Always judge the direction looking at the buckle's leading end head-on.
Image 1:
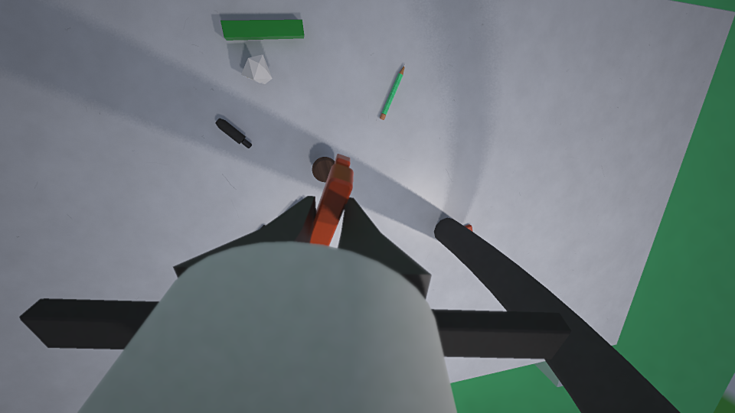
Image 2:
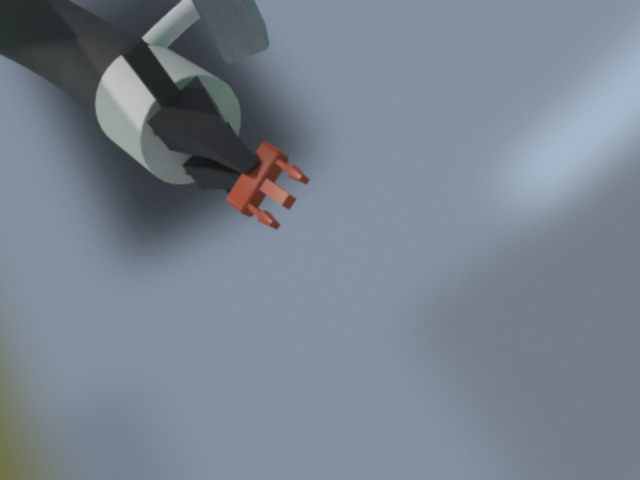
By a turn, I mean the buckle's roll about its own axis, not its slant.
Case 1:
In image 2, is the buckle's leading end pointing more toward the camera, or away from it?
toward

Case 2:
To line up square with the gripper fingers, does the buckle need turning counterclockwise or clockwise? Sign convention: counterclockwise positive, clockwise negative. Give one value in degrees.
-19

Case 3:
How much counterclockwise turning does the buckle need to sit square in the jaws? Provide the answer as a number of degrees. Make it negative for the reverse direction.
-19
